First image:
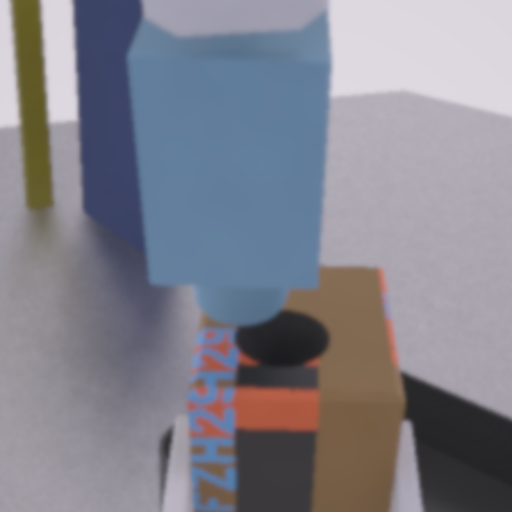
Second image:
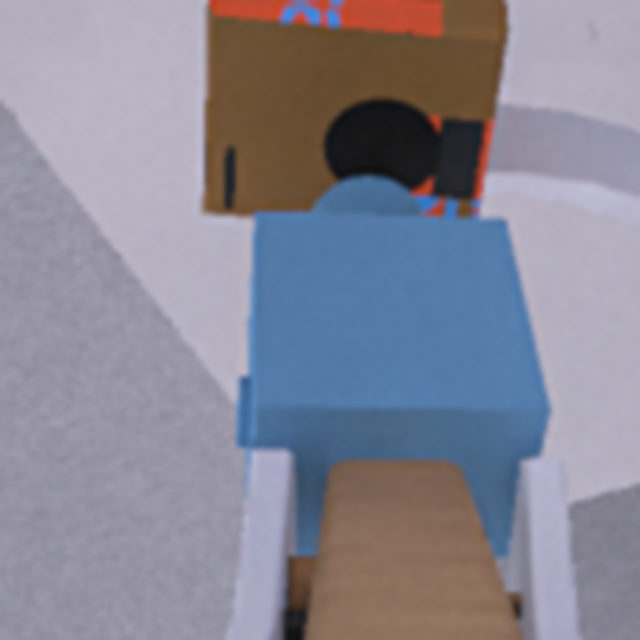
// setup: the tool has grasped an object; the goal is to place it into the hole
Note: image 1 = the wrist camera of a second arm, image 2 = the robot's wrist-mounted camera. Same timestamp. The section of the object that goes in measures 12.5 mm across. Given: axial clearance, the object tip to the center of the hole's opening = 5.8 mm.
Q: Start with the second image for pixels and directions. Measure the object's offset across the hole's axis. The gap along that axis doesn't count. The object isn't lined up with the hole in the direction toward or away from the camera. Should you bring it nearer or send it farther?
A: Nearer
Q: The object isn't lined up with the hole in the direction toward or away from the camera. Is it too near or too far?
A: Too far
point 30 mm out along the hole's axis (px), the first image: x=288, y=133
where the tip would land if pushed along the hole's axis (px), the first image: x=241, y=330
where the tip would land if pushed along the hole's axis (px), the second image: x=367, y=190
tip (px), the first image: x=240, y=296
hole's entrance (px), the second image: x=382, y=149
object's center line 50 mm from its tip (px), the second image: x=404, y=584
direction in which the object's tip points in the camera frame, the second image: [-0.08, -0.61, 0.79]
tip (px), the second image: x=365, y=221
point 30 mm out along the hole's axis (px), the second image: x=375, y=326
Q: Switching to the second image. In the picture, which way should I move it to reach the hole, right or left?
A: right
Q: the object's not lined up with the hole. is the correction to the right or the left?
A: to the right
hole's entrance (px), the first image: x=282, y=337
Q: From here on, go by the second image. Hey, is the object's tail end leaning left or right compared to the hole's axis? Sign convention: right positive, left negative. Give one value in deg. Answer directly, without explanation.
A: 6
